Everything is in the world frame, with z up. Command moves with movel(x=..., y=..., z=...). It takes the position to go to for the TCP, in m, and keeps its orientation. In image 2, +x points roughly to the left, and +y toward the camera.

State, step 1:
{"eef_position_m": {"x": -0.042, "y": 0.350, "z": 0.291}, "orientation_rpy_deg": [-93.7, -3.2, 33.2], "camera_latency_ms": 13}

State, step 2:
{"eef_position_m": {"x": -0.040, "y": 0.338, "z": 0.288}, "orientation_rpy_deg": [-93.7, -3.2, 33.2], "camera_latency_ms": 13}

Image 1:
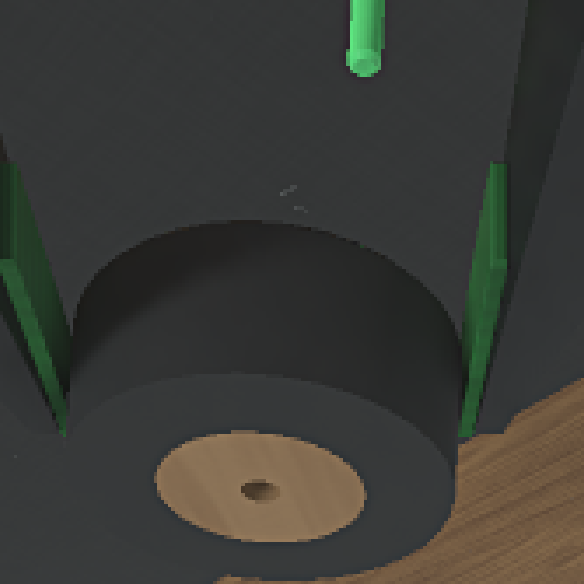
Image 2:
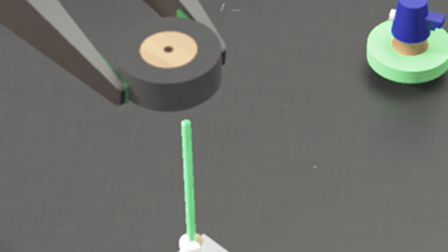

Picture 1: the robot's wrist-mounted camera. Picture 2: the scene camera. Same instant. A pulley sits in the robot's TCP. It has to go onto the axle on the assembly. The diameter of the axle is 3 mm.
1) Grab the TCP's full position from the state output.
{"x": -0.040, "y": 0.338, "z": 0.288}

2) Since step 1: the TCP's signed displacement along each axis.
{"x": 0.002, "y": -0.012, "z": -0.003}

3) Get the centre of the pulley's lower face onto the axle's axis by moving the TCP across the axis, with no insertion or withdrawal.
movel(x=-0.044, y=0.331, z=0.288)

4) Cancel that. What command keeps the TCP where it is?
movel(x=-0.040, y=0.338, z=0.288)
